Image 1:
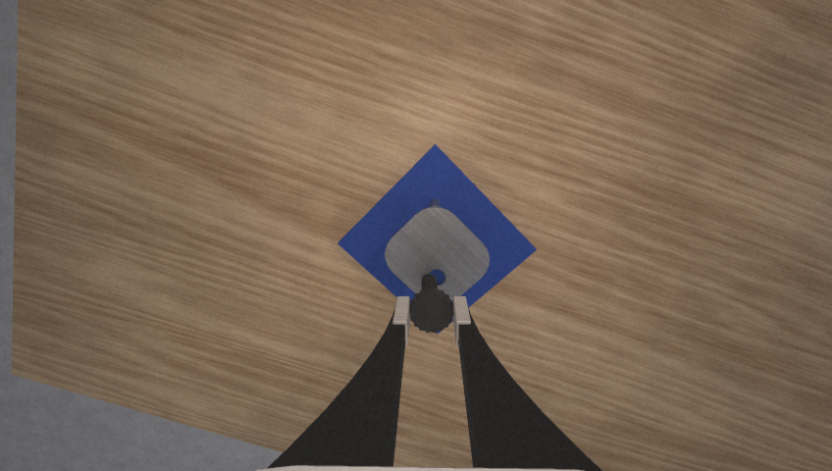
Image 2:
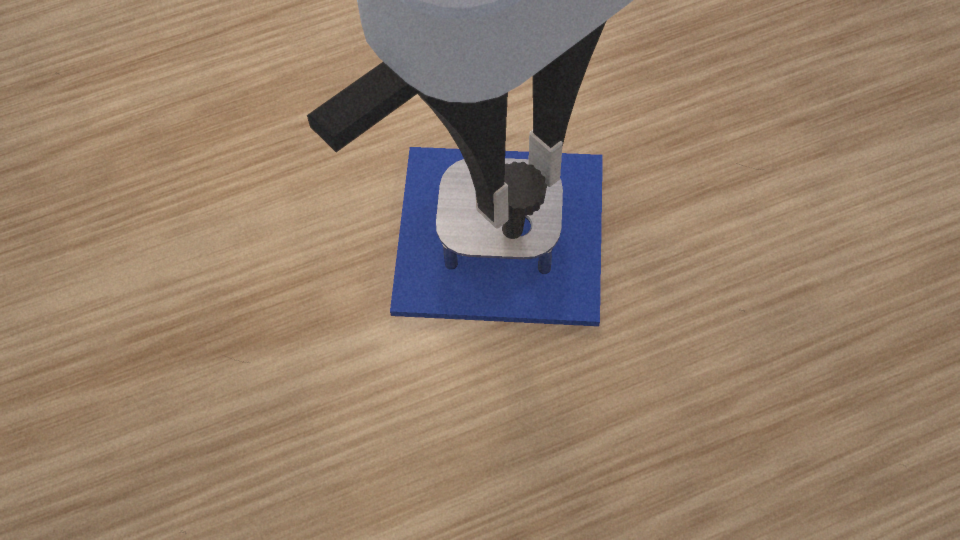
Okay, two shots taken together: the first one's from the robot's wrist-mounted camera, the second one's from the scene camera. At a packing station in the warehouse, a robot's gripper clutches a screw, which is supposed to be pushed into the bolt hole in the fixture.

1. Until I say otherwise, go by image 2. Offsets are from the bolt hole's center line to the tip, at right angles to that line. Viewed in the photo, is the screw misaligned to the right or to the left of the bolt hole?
Left
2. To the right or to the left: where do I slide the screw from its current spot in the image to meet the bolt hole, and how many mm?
To the right, 2.4 mm
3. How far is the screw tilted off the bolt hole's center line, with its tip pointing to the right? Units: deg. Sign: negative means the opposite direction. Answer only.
-4.1
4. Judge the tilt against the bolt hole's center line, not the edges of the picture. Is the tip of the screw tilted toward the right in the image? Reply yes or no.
no
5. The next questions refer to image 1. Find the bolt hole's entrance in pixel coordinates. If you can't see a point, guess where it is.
(436, 278)
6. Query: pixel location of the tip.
(428, 280)
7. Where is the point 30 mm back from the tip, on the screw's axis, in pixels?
(431, 312)
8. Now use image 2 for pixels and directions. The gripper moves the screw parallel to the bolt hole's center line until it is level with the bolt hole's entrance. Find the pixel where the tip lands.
(512, 231)
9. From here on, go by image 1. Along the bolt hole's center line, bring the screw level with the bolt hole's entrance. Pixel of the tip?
(428, 279)
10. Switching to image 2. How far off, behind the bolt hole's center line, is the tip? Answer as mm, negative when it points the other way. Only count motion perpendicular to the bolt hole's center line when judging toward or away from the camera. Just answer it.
-3.0
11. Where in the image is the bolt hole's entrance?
(518, 224)
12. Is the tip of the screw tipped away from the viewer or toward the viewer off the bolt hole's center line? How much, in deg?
Away, 0.9°
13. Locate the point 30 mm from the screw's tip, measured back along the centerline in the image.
(518, 187)
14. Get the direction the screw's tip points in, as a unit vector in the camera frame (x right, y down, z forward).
[-0.04, 0.46, 0.89]
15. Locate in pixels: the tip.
(512, 230)
